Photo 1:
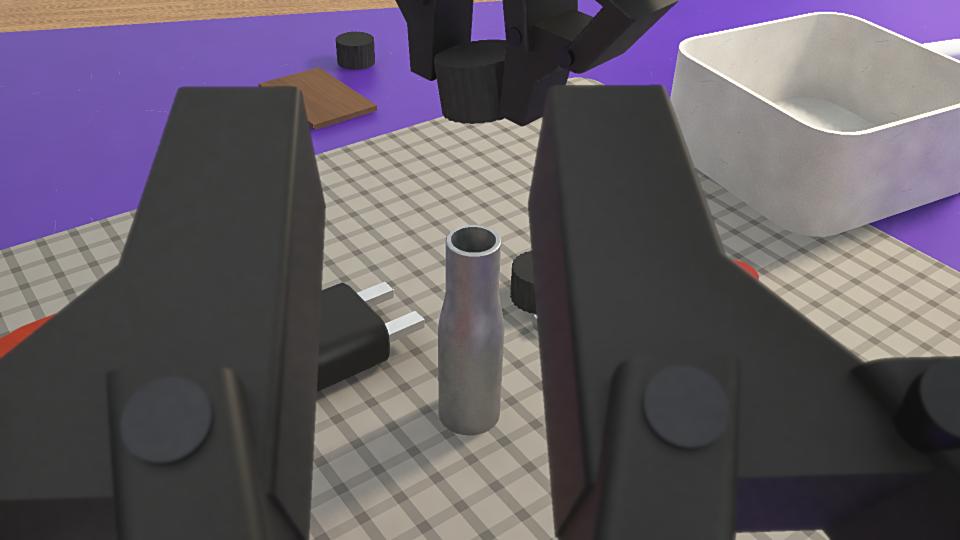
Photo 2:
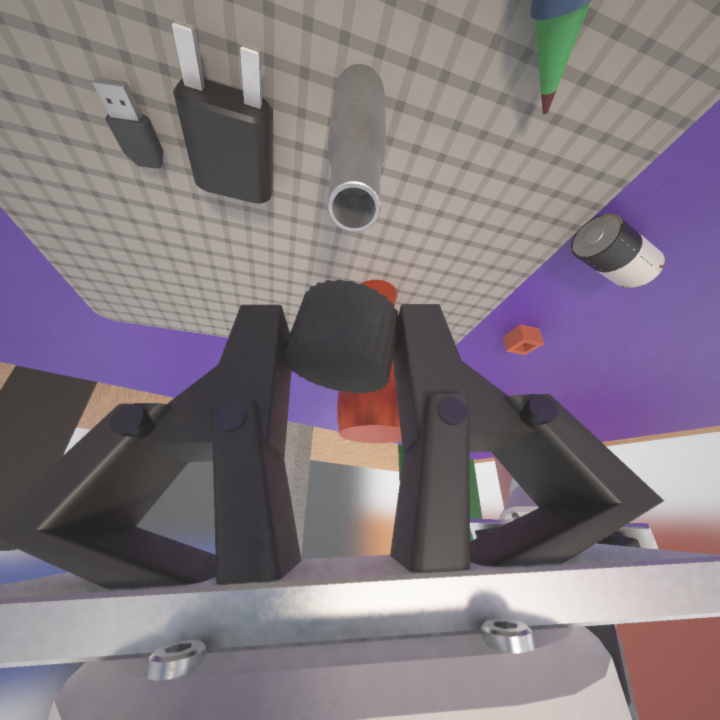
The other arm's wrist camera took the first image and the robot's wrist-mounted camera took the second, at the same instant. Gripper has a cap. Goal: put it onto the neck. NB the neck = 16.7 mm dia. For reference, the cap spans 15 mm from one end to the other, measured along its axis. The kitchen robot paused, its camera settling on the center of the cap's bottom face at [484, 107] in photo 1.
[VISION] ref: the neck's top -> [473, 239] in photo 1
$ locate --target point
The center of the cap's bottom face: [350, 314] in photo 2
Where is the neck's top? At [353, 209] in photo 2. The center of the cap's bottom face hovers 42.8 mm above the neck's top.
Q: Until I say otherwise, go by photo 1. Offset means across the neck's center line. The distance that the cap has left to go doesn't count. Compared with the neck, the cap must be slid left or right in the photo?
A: Left
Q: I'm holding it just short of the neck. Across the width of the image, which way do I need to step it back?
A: To the left.
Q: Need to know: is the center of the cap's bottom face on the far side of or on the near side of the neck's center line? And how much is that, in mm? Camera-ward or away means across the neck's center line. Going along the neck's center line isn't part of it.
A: 1.6 mm to the far side
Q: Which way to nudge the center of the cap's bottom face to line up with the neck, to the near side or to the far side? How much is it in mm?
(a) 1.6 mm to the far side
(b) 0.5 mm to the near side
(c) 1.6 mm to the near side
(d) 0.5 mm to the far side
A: c
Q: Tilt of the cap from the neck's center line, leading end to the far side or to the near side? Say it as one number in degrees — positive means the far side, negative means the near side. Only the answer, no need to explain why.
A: -6
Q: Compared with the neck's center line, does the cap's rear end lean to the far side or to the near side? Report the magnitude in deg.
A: 6 degrees to the far side
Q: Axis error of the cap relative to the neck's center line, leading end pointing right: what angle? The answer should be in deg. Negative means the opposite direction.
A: +9
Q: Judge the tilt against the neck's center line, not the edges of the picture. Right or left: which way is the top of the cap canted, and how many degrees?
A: Left, 9 degrees
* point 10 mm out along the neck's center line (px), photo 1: [474, 211]
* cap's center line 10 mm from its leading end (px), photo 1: [479, 72]
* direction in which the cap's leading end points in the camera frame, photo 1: [0.13, 0.85, 0.51]
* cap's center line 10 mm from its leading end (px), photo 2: [341, 350]
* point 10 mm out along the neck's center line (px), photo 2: [352, 230]
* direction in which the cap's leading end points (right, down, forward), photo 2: [0.21, -0.88, 0.43]
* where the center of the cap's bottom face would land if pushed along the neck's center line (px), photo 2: [356, 201]
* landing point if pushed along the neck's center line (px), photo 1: [480, 236]
